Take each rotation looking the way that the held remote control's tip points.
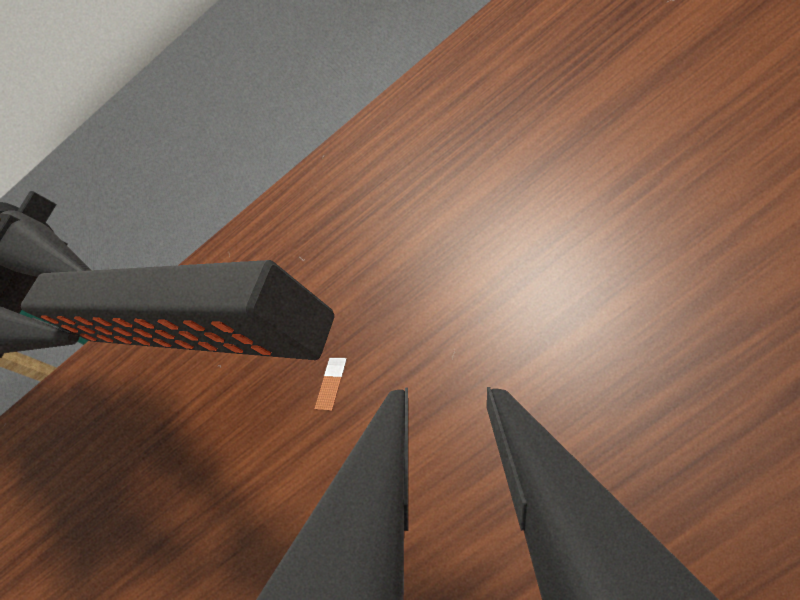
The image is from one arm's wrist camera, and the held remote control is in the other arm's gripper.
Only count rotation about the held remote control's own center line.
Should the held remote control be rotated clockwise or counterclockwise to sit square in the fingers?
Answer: clockwise

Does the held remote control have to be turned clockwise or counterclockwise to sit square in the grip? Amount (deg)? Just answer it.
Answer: 4° clockwise
